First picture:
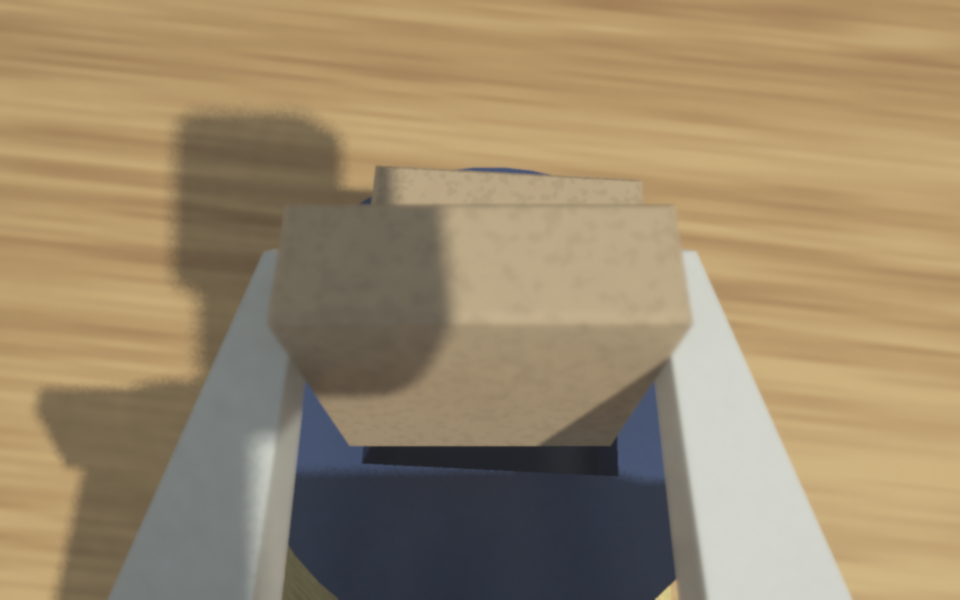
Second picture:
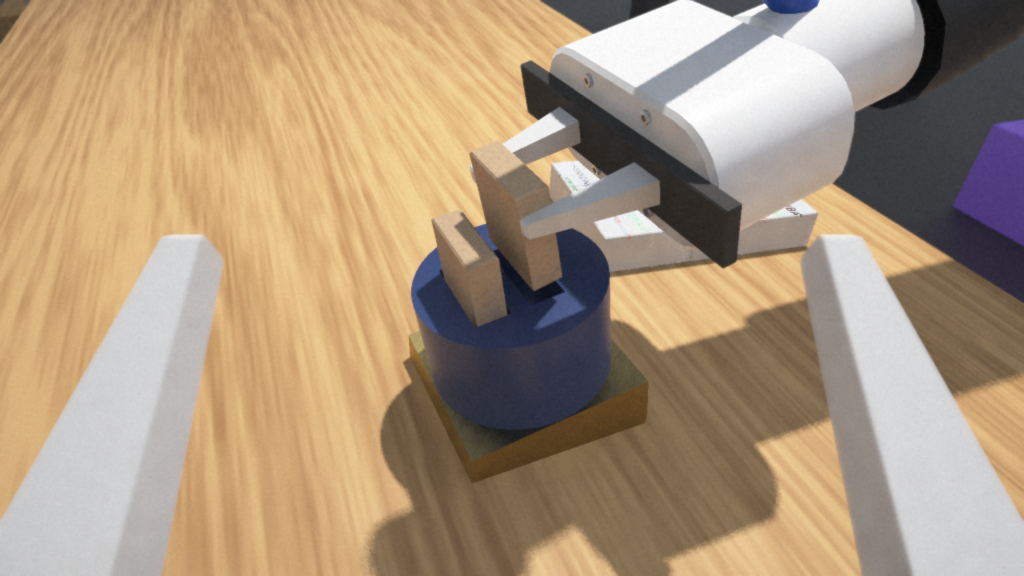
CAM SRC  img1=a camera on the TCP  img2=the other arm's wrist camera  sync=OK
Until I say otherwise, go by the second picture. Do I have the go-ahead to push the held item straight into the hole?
Not yet. Tilt the held item's tail end 3° right and 3° away from the camera, pivoting on its leading end. Twist it 2° clockwise, as seen from its tail end. Move the held item 2.1 mm away from the camera. Then slide it straight in.
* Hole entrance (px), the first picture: (492, 421)
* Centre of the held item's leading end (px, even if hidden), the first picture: (480, 405)
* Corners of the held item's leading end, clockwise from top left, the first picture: (362, 371), (597, 371), (602, 442), (357, 442)
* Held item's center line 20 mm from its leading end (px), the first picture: (480, 351)
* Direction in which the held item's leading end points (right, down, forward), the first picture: [0.00, 0.45, 0.90]
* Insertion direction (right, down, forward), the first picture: [-0.03, 0.38, 0.93]
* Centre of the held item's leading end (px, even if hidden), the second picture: (524, 259)
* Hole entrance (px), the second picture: (525, 271)
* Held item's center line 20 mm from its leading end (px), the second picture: (516, 217)
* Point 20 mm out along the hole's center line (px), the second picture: (520, 228)
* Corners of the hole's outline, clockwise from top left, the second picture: (489, 251), (521, 240), (565, 292), (530, 305)
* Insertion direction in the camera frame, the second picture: [0.11, 0.76, 0.64]
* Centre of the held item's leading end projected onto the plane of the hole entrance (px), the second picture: (526, 274)
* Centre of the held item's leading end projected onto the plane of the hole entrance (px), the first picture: (478, 417)

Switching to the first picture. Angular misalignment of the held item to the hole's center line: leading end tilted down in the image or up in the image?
Down

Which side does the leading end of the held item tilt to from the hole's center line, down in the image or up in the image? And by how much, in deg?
4° down

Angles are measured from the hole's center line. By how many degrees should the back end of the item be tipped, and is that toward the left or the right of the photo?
2°, toward the right.
